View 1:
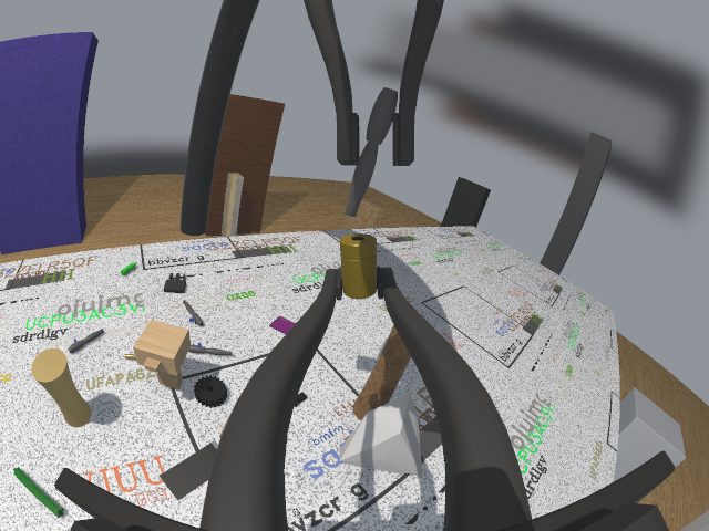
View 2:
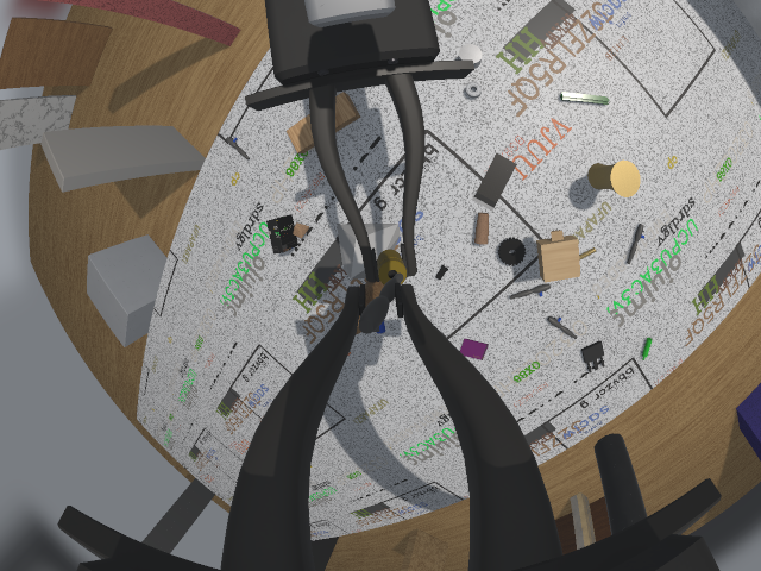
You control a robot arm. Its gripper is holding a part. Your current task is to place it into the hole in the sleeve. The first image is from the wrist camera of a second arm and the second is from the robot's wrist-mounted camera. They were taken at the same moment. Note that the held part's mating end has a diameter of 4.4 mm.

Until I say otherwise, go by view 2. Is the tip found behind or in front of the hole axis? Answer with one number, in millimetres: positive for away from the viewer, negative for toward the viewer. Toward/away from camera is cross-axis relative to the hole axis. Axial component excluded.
-2
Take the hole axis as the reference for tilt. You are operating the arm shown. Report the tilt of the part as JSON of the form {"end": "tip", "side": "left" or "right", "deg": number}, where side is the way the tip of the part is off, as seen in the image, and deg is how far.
{"end": "tip", "side": "right", "deg": 18.6}
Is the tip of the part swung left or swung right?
It's swung right.
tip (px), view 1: (350, 214)
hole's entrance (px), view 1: (358, 238)
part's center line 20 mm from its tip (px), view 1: (366, 164)
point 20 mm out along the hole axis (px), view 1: (356, 189)
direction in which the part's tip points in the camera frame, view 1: [-0.29, 0.87, 0.40]
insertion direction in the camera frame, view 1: [0.04, 0.92, 0.40]
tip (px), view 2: (399, 277)
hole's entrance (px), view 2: (392, 274)
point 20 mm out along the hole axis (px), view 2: (396, 288)
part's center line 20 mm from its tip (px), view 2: (388, 293)
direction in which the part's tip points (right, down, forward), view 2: [0.28, -0.37, 0.88]
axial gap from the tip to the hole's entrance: 10 mm
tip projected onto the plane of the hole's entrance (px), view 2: (397, 270)
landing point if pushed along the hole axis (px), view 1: (351, 240)
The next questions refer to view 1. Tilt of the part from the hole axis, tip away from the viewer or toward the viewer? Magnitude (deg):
1.6 degrees away
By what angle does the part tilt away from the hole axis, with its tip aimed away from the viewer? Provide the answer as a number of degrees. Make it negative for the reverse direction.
1.6
